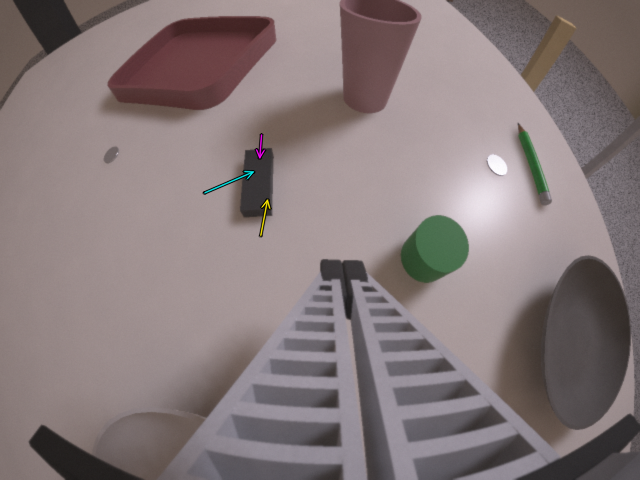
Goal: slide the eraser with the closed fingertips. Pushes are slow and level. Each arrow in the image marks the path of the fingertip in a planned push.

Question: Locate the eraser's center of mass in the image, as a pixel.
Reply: (257, 181)
